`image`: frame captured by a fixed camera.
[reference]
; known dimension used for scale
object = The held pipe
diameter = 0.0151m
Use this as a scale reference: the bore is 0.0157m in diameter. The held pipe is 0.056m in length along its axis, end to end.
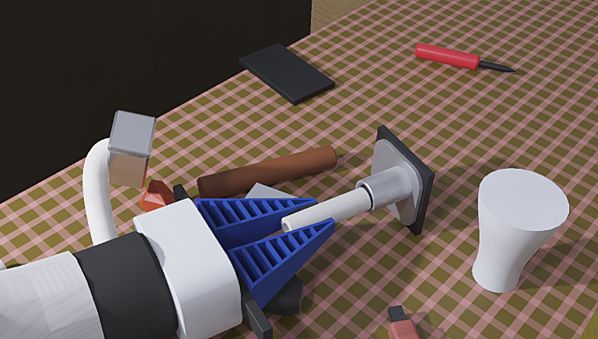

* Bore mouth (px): [364, 196]
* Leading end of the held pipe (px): [364, 198]
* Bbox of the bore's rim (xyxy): [357, 184, 371, 208]
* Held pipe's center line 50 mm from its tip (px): [295, 226]
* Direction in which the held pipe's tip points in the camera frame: [0.87, -0.32, 0.38]
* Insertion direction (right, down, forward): [0.87, -0.32, 0.38]

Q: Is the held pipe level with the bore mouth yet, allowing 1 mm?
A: Yes
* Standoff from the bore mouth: 0.1 mm
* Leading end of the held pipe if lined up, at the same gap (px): [364, 196]
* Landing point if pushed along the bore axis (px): [364, 198]

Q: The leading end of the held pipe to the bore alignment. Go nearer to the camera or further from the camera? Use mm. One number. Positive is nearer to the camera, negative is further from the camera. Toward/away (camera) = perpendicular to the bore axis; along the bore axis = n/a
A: 1.3

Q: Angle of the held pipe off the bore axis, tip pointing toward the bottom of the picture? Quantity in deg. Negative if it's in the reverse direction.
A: 0

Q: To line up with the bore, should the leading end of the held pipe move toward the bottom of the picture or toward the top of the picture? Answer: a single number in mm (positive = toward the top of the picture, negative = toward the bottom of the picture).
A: 1.1
